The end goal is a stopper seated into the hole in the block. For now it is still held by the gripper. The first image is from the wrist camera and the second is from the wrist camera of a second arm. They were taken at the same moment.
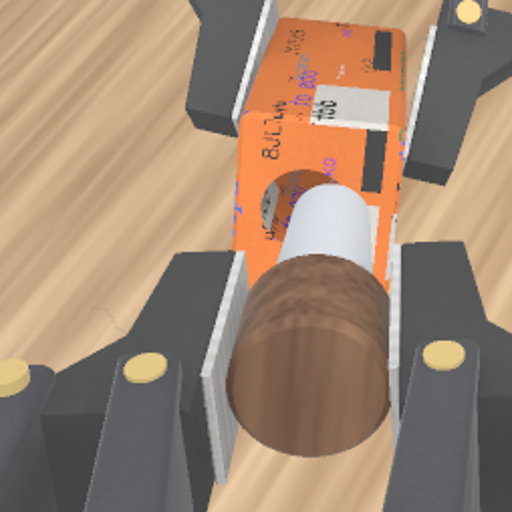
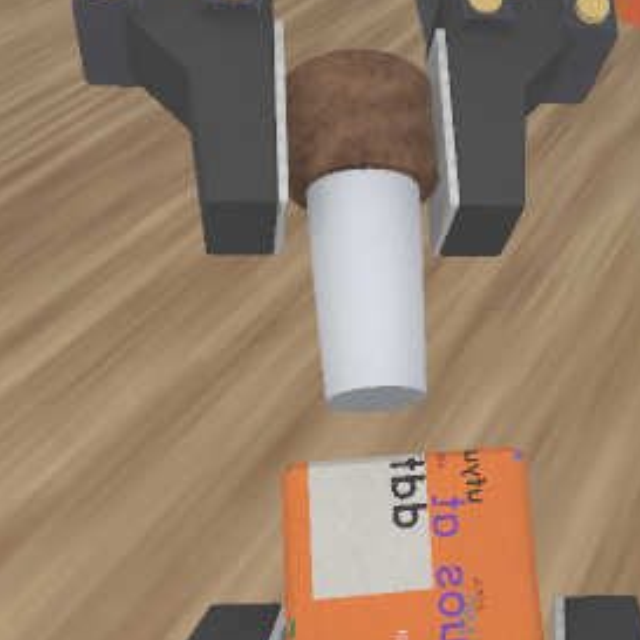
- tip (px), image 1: (331, 219)
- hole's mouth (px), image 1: (305, 209)
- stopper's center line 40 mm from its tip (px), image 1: (311, 374)
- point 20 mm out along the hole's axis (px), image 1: (293, 275)
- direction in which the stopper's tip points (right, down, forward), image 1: [-0.02, -0.30, 0.95]
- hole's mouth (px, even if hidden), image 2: (419, 484)
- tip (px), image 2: (376, 399)
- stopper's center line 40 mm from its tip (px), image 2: (357, 107)
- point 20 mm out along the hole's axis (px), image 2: (409, 331)
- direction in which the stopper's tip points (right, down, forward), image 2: [0.11, 0.94, -0.32]
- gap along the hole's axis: 10.0 mm
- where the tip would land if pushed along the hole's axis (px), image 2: (381, 480)
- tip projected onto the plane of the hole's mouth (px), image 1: (335, 189)
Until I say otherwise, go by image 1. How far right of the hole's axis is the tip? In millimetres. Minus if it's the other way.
4.3
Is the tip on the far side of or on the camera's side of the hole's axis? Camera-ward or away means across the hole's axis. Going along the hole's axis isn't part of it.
camera's side
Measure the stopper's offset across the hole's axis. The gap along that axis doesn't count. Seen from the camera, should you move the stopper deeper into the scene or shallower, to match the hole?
Deeper
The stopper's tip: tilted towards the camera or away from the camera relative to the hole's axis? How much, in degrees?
away, 2 degrees
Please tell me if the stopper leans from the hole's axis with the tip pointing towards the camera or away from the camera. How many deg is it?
away, 2 degrees
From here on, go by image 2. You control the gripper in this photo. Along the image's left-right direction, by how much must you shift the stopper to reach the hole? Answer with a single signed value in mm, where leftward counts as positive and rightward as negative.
-4.6 mm
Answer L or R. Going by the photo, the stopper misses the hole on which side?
L
